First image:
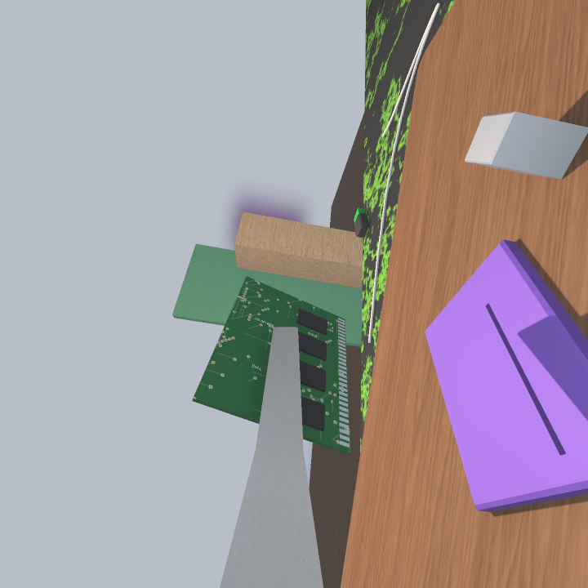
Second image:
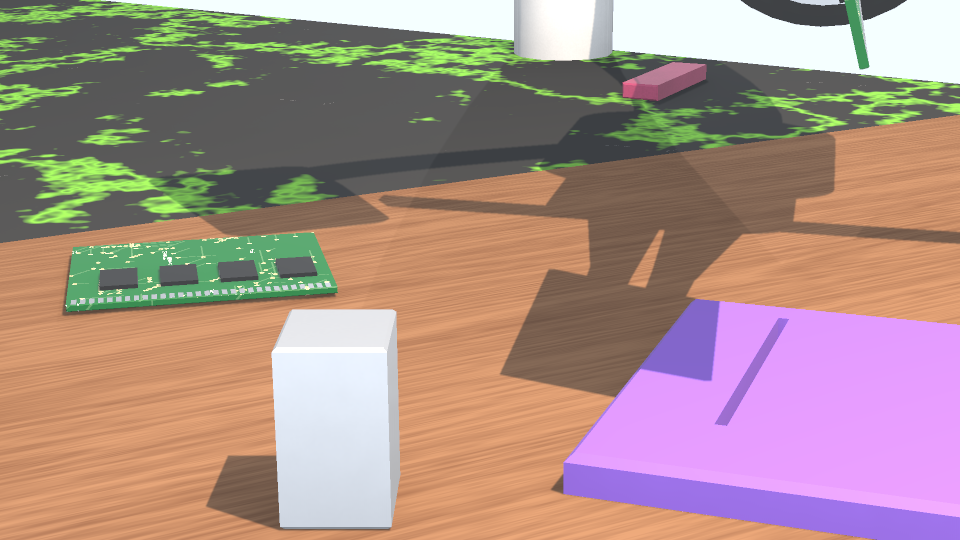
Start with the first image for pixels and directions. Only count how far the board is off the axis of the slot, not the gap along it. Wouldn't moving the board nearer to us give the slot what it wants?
Yes

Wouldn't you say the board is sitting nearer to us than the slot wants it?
No

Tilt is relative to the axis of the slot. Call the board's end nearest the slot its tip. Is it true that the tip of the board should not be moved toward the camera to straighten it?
No

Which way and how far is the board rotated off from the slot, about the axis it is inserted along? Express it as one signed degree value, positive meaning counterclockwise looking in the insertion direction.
+8°

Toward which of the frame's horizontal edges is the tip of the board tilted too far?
Toward the bottom edge

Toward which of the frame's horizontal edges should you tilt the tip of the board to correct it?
Toward the top edge

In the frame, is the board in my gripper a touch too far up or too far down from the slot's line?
down
